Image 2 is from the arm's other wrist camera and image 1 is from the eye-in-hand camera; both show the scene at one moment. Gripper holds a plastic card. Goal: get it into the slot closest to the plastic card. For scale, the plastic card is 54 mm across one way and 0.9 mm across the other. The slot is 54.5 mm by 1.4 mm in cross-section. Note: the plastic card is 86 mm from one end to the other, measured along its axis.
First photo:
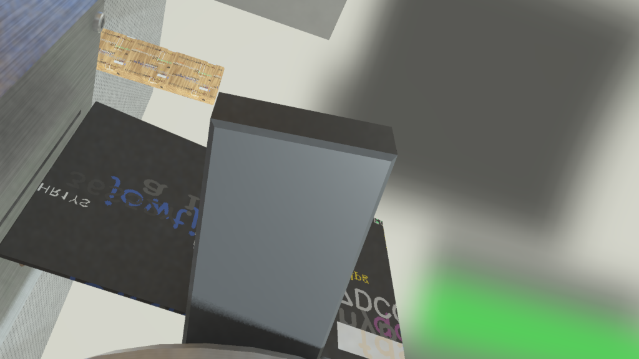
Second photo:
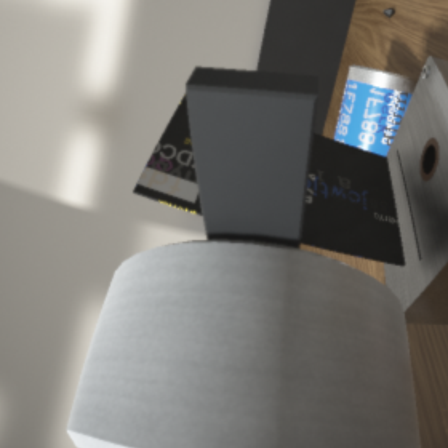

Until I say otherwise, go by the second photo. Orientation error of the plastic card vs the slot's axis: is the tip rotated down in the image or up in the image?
down

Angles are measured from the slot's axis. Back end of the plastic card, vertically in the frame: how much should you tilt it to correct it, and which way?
6°, down

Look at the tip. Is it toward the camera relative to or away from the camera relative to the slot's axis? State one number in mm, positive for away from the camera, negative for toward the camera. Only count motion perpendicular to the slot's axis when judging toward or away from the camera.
3

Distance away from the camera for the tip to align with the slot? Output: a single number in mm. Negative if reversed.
-3

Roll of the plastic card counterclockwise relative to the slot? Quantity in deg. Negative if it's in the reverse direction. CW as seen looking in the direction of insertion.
0

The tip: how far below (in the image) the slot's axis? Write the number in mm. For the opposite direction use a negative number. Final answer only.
3

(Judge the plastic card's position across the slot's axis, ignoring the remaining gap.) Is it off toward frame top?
No

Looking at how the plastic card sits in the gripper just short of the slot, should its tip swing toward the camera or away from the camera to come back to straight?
Its tip should swing 6° toward the camera.

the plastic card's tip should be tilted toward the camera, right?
yes
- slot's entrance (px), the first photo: (36, 173)
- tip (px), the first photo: (54, 163)
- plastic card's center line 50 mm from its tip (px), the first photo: (267, 243)
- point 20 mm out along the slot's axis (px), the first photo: (130, 197)
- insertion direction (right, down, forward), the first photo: [-0.94, -0.27, -0.21]
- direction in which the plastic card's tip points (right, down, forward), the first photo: [-0.88, -0.38, -0.30]
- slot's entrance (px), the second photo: (408, 198)
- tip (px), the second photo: (395, 205)
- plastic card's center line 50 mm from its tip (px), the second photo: (264, 167)
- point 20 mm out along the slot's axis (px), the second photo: (355, 190)
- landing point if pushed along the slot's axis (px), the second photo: (404, 206)
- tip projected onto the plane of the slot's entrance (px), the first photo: (37, 158)
